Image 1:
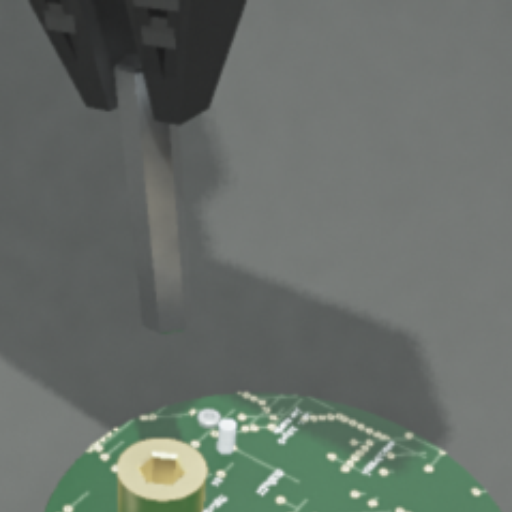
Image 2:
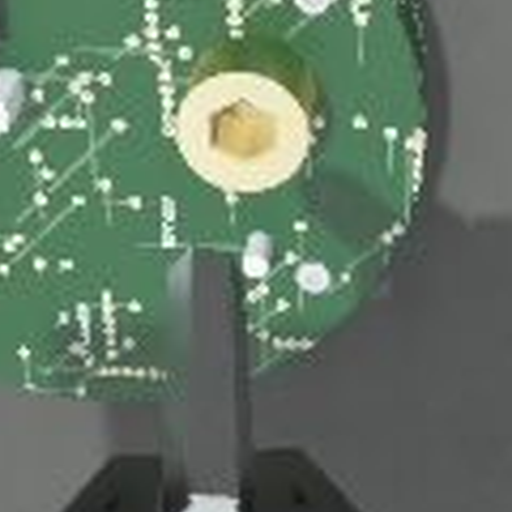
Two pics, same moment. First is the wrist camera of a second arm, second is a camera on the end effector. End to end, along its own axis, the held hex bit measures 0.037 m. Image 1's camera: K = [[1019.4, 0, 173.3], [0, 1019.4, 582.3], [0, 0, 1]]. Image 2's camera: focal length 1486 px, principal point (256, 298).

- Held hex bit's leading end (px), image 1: (167, 323)
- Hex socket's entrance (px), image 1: (162, 468)
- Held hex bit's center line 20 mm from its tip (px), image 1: (156, 194)
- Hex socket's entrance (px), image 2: (242, 133)
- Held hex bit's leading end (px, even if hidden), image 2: (206, 273)
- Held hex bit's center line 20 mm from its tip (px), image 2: (207, 397)
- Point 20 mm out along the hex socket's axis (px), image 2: (219, 222)
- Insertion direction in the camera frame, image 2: [0.11, -0.56, 0.82]
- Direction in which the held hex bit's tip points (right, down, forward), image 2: [-0.03, -0.56, 0.83]
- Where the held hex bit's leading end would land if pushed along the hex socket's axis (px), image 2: (242, 133)
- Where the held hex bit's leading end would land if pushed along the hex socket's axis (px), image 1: (162, 468)
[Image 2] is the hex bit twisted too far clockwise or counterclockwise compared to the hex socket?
counterclockwise
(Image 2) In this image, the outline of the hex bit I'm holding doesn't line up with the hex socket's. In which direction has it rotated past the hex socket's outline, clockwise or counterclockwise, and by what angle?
Counterclockwise, 20°.
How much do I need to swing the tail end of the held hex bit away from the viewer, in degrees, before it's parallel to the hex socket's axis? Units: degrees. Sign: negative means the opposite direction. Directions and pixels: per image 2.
2
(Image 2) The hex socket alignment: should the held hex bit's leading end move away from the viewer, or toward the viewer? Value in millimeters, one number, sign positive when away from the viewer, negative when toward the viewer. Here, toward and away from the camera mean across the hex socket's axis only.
0.0
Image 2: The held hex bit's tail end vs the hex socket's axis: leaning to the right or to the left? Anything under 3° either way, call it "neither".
Right
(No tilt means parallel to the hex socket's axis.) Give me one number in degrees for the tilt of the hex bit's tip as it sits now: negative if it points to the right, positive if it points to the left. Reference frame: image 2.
+8°
